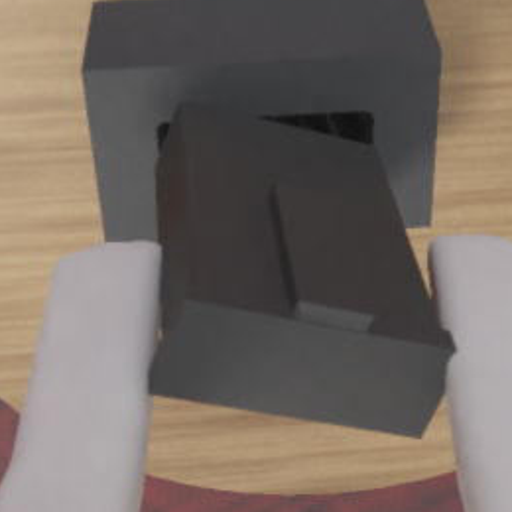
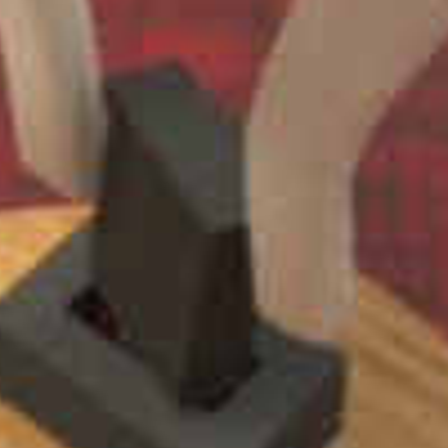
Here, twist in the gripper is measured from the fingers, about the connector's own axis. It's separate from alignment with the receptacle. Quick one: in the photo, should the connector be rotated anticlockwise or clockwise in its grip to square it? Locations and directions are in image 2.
It should be rotated anticlockwise in its grip.
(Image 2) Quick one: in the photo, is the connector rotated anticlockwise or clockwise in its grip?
It's rotated clockwise in its grip.
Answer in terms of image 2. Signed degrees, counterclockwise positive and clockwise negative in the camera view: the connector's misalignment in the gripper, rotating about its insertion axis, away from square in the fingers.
-21°
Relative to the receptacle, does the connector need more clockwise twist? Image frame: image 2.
No.
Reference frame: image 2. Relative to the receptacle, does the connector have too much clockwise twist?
Yes.
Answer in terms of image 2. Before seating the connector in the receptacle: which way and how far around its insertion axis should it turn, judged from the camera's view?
counterclockwise 22°
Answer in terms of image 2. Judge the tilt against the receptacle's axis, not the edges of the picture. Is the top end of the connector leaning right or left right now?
Right
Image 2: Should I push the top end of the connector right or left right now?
Left
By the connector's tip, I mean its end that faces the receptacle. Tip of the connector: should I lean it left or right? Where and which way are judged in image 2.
Right.
